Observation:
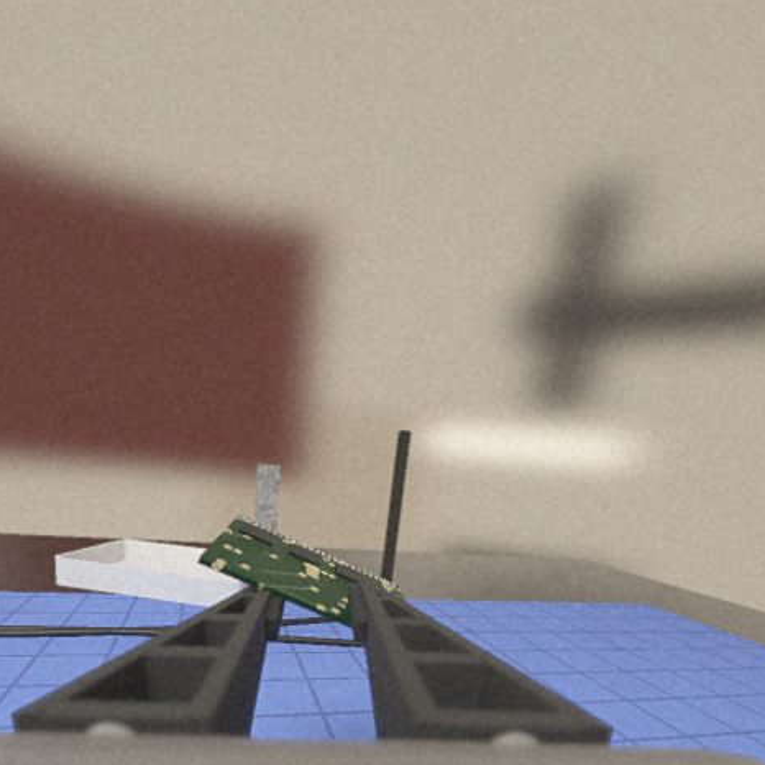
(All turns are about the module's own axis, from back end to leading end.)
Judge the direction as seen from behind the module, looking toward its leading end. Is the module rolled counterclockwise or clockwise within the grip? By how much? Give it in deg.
Clockwise, 23 deg
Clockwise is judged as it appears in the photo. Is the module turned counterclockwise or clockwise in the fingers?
Clockwise
